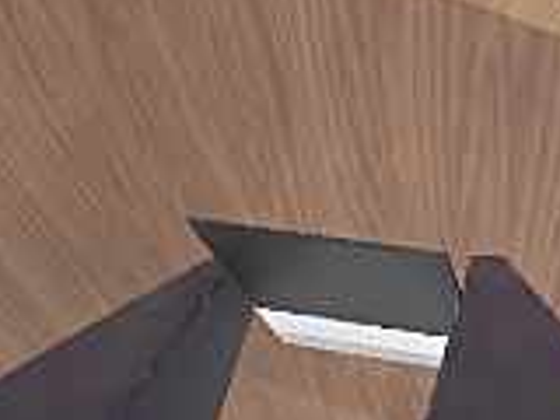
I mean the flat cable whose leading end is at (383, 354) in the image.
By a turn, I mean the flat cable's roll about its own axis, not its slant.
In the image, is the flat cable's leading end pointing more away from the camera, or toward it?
Away
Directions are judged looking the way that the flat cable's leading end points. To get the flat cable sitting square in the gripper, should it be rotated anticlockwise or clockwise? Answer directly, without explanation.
Anticlockwise
